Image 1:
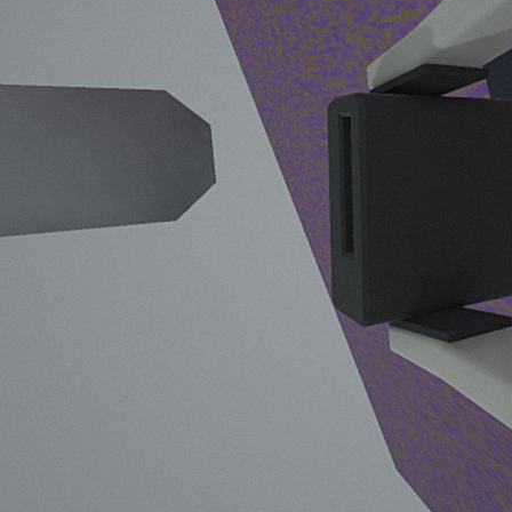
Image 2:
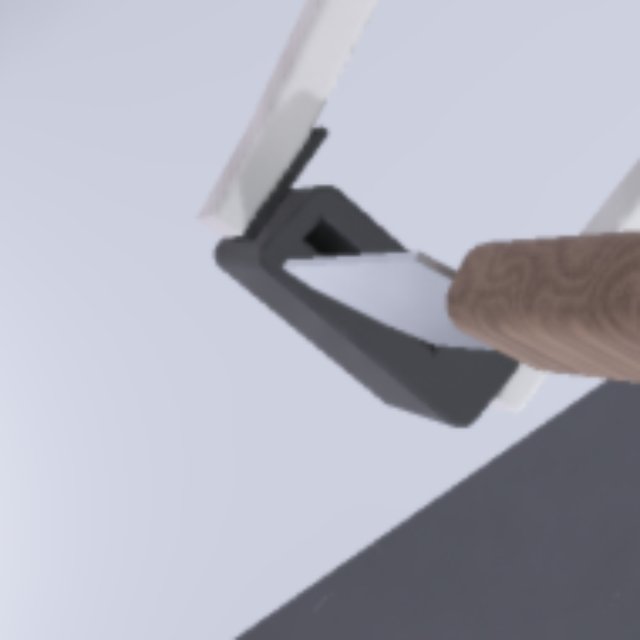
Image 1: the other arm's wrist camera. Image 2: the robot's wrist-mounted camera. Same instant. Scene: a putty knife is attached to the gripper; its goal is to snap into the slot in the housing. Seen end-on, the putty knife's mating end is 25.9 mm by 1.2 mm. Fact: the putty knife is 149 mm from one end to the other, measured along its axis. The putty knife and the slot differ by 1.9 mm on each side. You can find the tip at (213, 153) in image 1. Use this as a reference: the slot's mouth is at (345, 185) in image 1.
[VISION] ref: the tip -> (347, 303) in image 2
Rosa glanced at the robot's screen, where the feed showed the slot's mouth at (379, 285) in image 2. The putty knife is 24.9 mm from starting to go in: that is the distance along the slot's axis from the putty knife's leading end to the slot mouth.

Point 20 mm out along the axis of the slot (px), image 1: (250, 191)
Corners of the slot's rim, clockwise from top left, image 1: (339, 116), (349, 115), (352, 257), (342, 253)
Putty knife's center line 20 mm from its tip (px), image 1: (98, 156)
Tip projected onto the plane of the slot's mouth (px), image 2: (311, 298)
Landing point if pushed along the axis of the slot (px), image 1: (328, 151)
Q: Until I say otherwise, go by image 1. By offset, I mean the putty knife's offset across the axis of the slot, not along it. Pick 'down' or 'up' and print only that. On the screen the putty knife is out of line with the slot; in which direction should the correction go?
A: down
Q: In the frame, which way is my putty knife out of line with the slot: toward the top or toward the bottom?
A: top
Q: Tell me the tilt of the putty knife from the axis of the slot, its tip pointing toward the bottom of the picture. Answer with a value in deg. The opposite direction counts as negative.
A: -1
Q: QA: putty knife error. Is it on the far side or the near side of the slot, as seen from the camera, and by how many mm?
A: Far side, 8.8 mm
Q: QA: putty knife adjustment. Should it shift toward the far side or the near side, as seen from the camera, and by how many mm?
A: Near side, 8.8 mm
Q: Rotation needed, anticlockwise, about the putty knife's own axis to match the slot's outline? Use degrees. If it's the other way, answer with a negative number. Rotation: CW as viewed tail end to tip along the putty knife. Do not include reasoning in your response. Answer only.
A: -13
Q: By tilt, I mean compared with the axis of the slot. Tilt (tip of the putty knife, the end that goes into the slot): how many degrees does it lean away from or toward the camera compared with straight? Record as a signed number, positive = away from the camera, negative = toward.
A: 2°
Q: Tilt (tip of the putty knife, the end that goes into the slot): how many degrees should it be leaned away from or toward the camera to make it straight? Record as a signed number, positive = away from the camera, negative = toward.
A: -2°
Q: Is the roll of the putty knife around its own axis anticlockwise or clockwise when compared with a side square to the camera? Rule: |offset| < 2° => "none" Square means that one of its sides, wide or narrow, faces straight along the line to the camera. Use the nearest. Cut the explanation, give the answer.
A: Anticlockwise
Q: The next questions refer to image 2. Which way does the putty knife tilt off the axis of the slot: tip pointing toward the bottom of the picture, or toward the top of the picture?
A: Down
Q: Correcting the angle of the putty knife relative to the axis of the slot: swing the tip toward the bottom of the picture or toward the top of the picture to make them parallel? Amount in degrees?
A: 2° up
